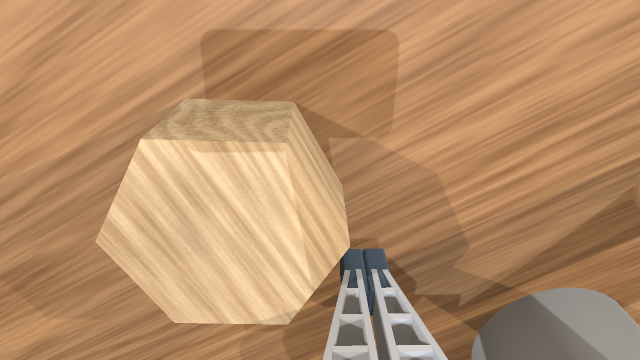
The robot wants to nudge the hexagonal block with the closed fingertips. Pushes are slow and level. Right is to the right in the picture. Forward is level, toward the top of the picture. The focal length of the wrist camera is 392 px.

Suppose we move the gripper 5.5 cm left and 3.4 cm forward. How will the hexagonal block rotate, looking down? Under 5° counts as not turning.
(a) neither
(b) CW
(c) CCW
a

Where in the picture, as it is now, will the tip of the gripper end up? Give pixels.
(230, 194)

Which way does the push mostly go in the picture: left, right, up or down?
left

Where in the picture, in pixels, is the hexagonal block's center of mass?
(235, 209)

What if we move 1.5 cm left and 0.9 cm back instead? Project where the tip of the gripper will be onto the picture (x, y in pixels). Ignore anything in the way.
(328, 277)

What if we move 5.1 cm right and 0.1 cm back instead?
(473, 262)

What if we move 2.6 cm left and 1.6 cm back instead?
(303, 289)
